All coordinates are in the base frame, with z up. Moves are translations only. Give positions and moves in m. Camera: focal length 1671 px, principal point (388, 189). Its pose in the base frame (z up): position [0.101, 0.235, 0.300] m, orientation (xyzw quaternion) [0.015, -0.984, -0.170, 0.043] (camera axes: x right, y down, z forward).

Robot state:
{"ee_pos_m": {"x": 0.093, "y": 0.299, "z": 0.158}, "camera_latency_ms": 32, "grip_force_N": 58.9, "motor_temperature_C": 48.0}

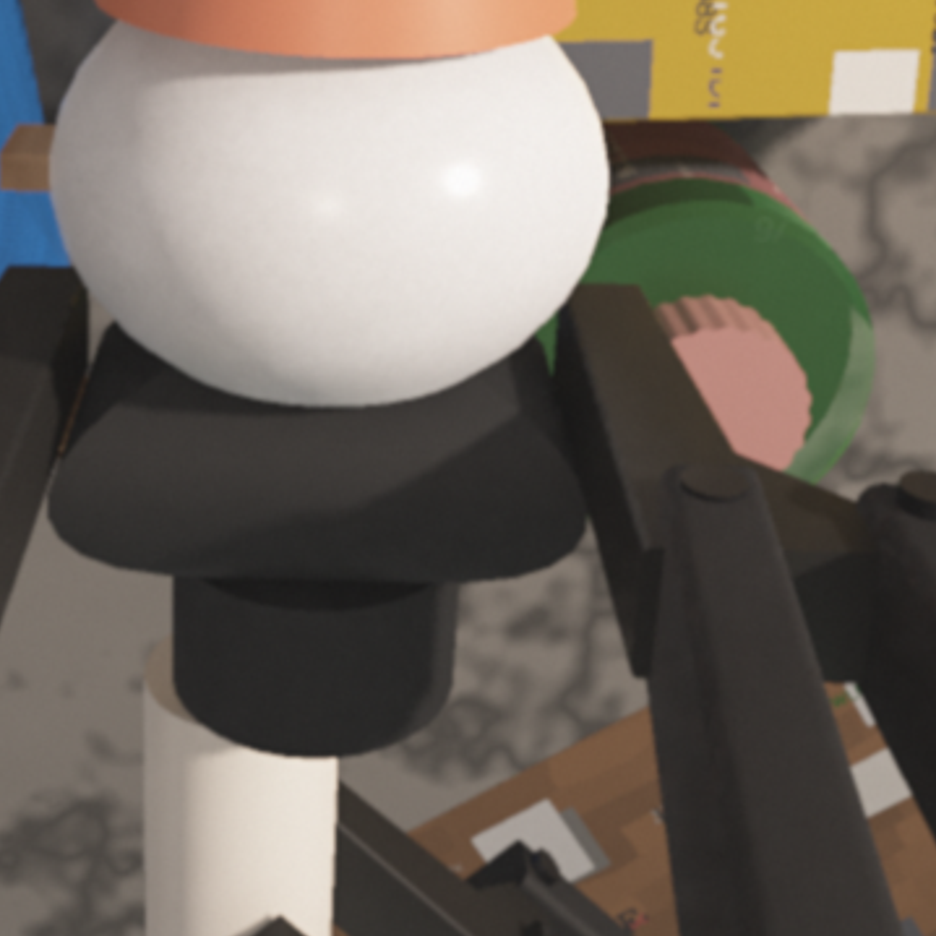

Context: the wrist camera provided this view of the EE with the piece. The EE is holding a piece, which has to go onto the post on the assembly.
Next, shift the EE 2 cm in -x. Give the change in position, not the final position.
{"x": -0.020, "y": 0.000, "z": 0.000}

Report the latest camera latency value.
32 ms
